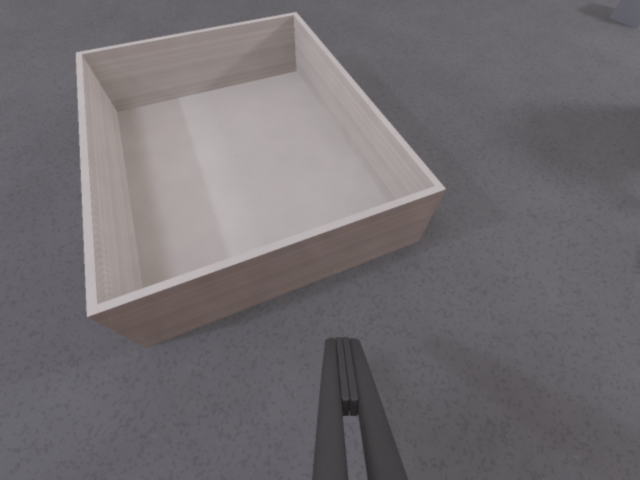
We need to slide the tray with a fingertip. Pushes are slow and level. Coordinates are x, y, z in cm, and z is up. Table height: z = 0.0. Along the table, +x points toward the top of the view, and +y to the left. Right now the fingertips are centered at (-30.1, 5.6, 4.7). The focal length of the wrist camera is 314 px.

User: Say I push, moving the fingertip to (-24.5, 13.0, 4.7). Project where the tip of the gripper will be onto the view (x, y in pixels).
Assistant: (188, 229)

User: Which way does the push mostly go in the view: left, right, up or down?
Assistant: left

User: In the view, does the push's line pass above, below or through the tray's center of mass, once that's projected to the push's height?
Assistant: Below it

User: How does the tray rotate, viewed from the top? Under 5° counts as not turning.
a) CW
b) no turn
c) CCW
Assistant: a

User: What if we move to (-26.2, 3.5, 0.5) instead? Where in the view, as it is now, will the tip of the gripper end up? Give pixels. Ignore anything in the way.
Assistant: (371, 294)

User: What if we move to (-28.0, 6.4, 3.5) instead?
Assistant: (321, 304)

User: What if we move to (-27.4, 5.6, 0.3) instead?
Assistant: (334, 314)

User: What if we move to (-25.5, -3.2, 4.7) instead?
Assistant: (520, 247)

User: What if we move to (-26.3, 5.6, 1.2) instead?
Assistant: (335, 290)

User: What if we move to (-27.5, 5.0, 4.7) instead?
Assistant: (354, 285)

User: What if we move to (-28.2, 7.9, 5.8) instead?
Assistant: (285, 290)
